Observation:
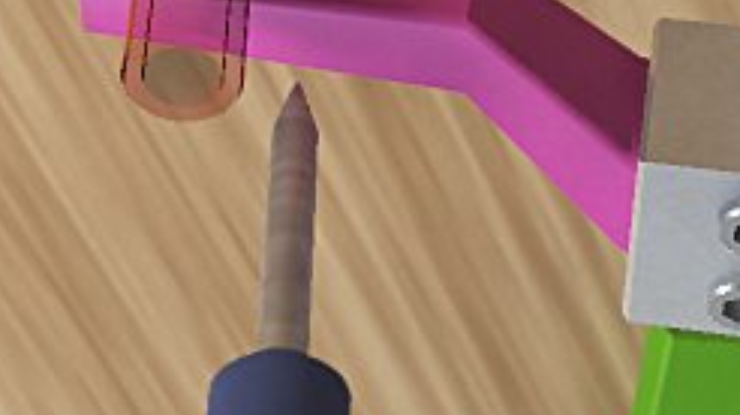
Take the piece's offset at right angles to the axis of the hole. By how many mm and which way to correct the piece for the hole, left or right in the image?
8 mm left
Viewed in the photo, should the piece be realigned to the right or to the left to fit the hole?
Left
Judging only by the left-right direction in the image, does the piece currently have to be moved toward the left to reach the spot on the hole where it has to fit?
Yes
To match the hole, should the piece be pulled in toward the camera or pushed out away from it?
Pushed out
